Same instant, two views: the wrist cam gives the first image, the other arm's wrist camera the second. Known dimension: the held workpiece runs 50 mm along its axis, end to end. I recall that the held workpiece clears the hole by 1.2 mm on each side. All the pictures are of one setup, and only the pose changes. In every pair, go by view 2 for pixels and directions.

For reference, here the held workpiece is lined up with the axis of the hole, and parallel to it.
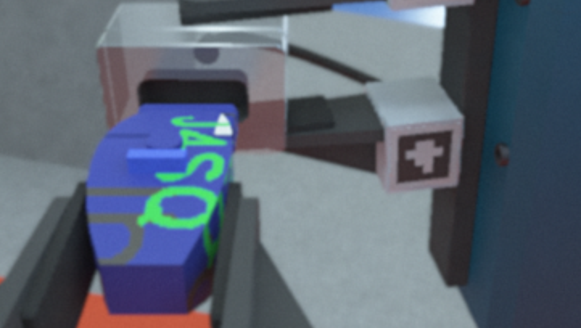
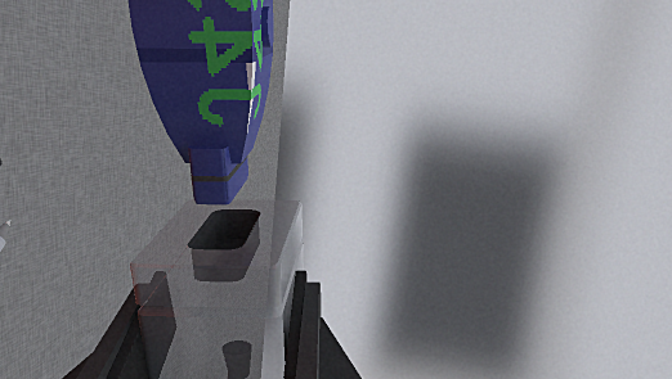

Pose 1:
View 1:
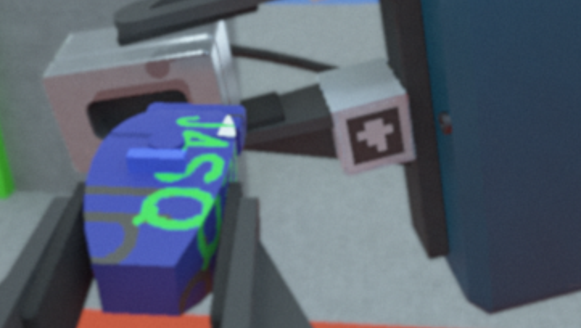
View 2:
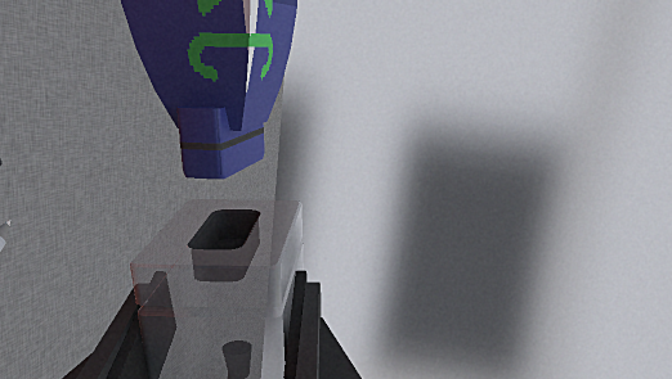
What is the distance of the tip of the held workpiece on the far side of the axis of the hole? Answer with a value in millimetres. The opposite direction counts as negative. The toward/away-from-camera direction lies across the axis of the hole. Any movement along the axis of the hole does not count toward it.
-16

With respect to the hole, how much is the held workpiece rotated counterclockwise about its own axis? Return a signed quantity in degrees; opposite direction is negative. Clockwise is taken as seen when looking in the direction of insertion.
-9.2

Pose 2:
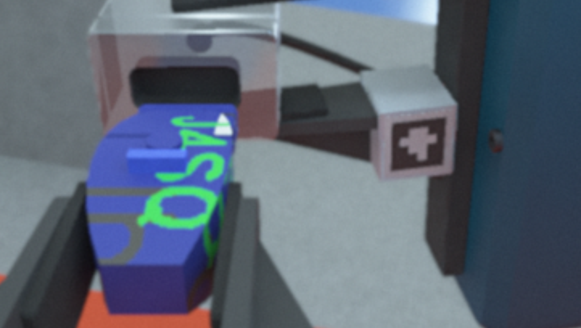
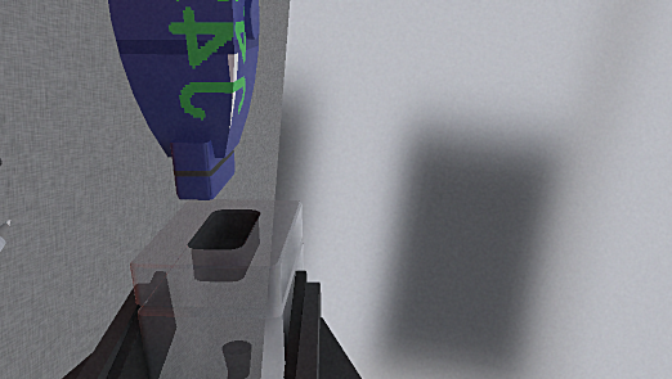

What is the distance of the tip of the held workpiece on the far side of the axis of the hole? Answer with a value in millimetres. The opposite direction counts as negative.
-1

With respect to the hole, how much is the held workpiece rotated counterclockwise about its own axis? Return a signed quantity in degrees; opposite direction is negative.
-0.4

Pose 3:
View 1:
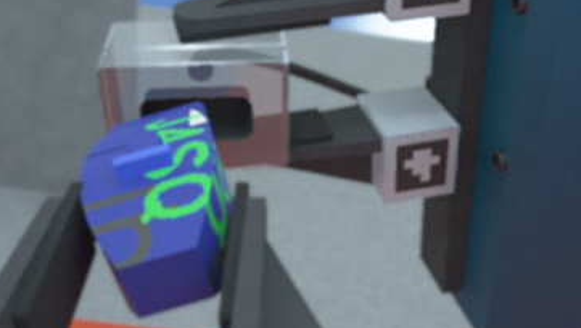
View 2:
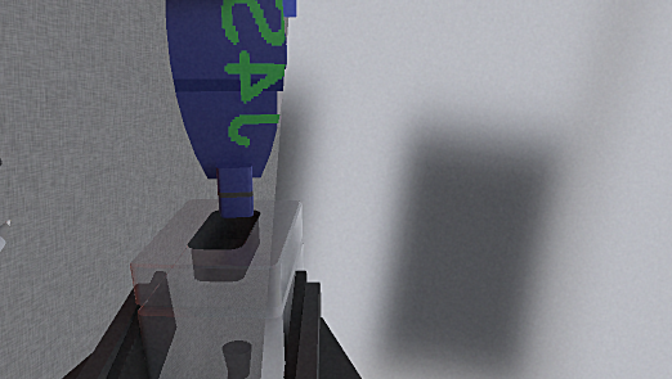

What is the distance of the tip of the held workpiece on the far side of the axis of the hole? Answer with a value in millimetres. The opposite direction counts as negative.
6

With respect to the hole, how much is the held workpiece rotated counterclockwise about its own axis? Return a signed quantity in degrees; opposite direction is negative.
12.8
